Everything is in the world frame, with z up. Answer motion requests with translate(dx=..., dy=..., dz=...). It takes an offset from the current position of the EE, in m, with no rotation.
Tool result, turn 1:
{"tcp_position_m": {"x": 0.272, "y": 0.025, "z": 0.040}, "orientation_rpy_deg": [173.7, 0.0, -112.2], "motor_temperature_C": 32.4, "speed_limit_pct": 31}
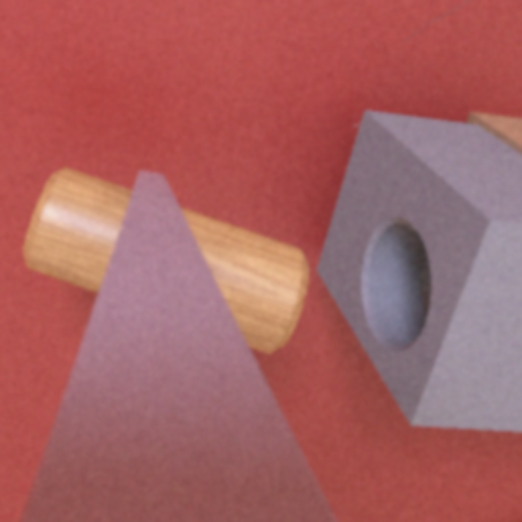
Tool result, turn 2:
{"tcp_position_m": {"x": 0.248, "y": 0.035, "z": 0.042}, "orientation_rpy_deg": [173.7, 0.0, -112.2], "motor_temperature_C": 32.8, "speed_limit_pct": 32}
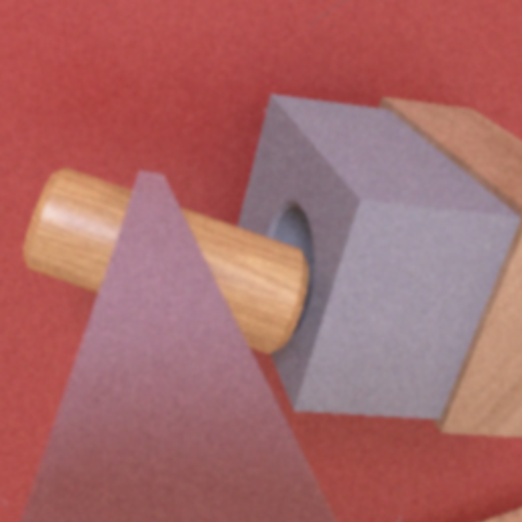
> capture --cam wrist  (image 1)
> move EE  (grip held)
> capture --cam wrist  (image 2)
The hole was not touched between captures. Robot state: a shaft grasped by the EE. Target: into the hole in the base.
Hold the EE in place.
translate(dx=0.000, dy=0.000, dz=0.000)
